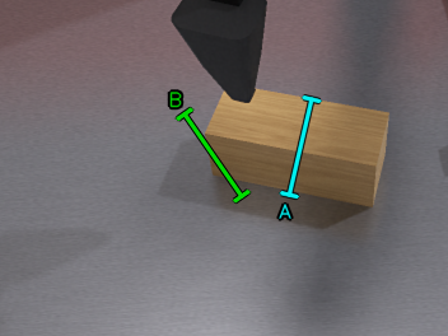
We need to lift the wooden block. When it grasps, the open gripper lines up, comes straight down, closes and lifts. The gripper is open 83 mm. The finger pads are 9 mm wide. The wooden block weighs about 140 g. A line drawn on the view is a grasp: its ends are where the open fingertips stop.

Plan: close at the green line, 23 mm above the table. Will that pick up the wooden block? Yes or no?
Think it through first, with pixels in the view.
Open fingertips: [184, 114] and [241, 196]
Way in: clear.
The fingers overlap it by 22 mm from their tips.
They meet a corner or a slope.
That's too steep for friction to hold.
Answer: No
